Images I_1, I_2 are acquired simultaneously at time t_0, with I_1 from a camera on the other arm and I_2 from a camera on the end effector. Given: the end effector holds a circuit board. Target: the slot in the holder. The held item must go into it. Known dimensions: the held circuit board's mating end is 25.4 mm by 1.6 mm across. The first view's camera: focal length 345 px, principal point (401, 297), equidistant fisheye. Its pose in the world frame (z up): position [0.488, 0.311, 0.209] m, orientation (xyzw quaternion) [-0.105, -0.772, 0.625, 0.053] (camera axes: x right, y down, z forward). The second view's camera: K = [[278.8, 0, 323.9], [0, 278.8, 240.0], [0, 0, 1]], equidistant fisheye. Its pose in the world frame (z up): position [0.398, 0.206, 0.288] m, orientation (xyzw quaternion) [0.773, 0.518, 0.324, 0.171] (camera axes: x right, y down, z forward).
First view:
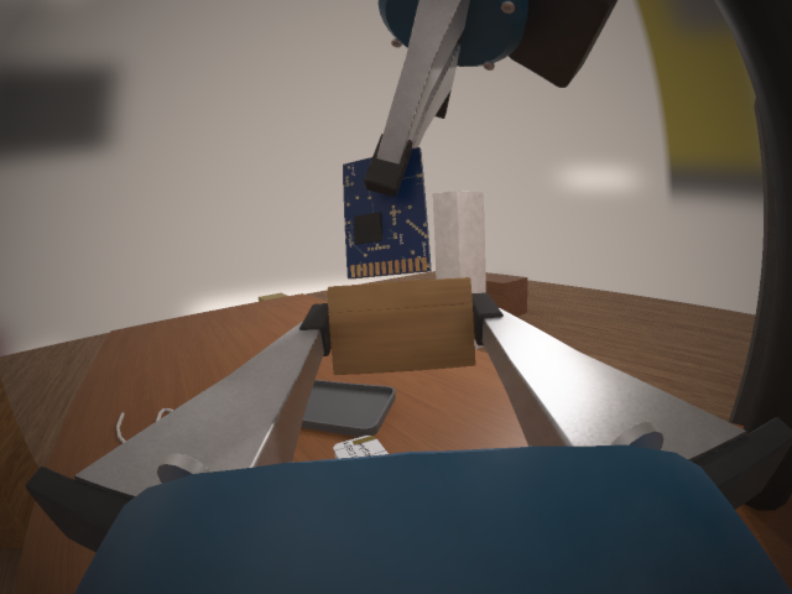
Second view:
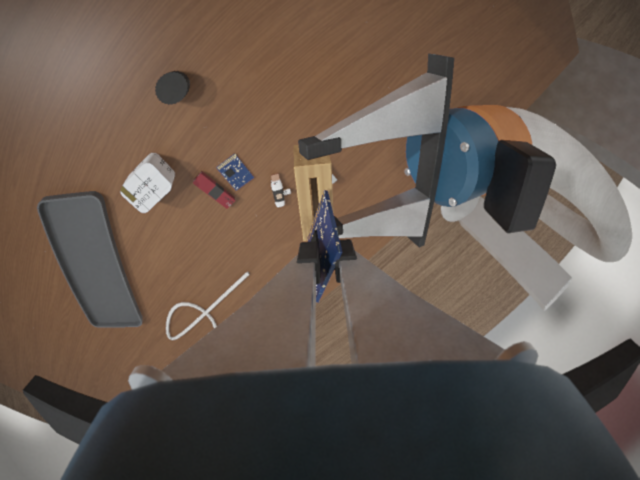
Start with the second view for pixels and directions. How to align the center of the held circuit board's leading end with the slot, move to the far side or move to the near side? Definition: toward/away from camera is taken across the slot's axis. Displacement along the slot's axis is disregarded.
Near side
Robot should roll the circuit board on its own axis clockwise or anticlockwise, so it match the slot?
anticlockwise
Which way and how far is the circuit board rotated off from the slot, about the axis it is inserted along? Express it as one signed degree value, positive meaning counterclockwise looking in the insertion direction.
-20.3°
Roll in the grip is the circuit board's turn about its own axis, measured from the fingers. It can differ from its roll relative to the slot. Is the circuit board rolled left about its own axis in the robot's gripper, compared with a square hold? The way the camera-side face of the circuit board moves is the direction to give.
No
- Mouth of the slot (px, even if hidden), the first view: (398, 283)
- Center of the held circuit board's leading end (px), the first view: (387, 275)
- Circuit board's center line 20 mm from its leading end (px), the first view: (383, 207)
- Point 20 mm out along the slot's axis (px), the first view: (394, 214)
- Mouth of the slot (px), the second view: (316, 206)
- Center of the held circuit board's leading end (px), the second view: (317, 214)
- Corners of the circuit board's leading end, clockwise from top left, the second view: (324, 189), (327, 190), (310, 237), (307, 237)
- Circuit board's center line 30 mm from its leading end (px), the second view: (324, 265)
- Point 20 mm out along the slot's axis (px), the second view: (320, 235)
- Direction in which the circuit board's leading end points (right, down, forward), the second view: [-0.11, -0.65, 0.75]
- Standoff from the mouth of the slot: 2.4 mm
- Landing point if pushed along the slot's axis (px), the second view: (316, 211)
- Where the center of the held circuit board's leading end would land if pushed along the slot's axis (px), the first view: (388, 283)
